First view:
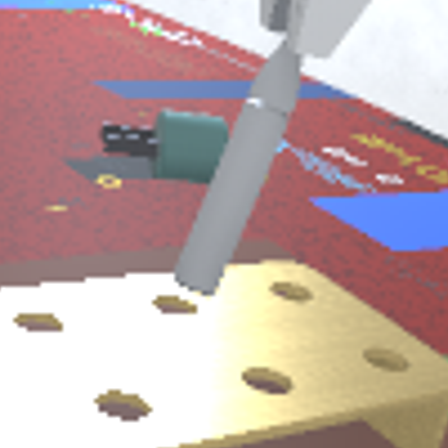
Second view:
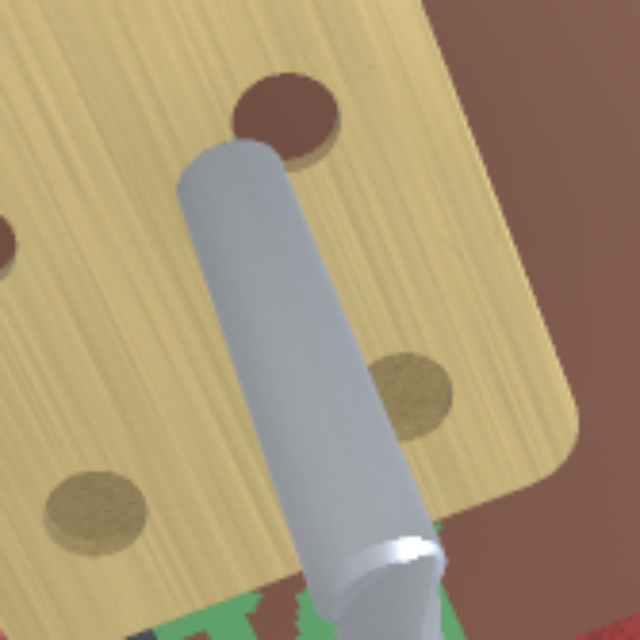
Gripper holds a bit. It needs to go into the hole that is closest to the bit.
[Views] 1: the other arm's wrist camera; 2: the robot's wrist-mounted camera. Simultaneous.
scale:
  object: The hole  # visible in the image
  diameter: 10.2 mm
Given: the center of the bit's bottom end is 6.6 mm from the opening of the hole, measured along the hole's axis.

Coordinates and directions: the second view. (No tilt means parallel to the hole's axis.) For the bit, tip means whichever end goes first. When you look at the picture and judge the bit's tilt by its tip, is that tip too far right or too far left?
The tip is too far left.
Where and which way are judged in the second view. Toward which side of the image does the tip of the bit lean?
Left
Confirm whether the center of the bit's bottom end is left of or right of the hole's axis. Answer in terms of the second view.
left
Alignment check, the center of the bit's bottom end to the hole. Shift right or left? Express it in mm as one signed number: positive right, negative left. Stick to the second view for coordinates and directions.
6.0
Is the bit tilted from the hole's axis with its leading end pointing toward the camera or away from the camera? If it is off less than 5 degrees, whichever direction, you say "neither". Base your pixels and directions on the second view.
toward
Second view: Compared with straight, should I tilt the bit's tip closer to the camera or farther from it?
Farther from the camera.
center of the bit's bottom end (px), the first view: (191, 289)
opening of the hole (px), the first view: (174, 305)
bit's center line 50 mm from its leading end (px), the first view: (286, 62)
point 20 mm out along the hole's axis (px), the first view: (191, 217)
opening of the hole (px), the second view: (286, 123)
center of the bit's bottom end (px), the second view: (226, 172)
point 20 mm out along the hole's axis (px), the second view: (310, 240)
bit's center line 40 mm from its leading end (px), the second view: (384, 592)
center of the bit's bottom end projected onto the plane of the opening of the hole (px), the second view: (222, 136)
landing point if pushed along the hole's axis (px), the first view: (186, 318)
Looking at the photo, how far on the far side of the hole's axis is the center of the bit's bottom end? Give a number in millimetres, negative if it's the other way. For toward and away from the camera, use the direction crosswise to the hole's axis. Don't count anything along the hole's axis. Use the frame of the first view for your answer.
-5.3
